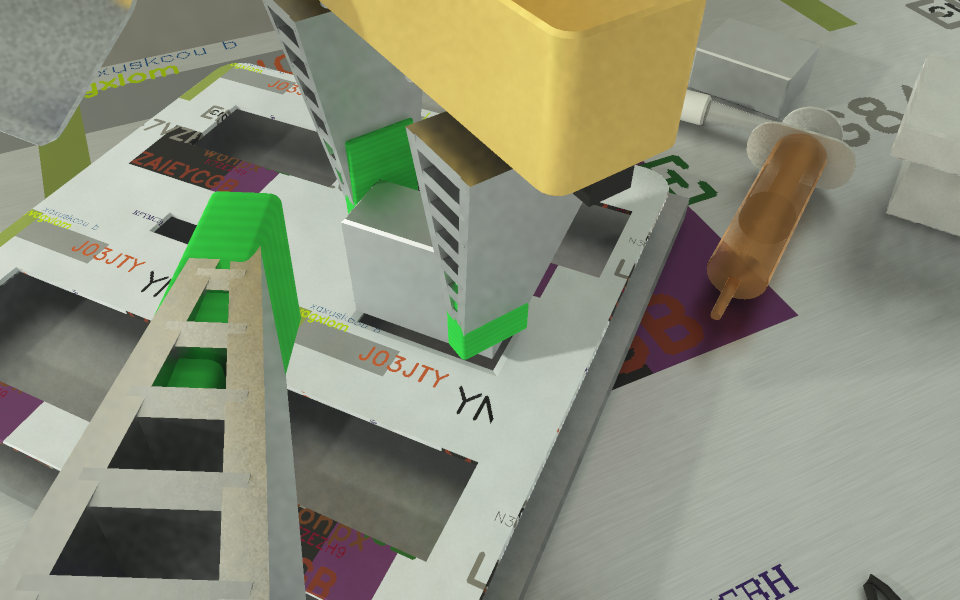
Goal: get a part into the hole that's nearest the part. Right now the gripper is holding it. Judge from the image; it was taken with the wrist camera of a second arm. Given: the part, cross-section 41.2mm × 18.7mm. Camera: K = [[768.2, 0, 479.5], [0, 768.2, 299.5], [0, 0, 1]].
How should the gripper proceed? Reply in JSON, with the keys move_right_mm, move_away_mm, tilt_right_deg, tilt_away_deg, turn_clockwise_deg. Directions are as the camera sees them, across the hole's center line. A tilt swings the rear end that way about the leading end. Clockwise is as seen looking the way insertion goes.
{"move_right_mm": 0.1, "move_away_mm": 0.2, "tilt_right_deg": 0, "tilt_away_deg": 0, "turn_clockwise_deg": 0}

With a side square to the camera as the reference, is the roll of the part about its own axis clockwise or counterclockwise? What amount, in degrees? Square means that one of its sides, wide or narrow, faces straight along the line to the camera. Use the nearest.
29° clockwise

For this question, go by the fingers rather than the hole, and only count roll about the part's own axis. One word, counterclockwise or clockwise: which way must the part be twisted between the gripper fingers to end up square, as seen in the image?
clockwise

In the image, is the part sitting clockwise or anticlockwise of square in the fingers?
anticlockwise

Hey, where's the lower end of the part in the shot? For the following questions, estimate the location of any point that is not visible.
(438, 312)

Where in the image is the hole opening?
(439, 319)

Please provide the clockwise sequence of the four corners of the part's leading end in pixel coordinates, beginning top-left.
(390, 271), (516, 313), (490, 357), (360, 310)

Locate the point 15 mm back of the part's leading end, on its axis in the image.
(435, 274)

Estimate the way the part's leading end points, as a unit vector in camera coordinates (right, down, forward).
[0.00, 0.68, 0.73]

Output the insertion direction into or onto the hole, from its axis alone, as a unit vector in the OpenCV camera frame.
[0.00, 0.68, 0.73]

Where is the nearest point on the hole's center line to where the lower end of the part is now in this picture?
(438, 311)

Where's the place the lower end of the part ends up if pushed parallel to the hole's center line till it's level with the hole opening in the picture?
(438, 319)
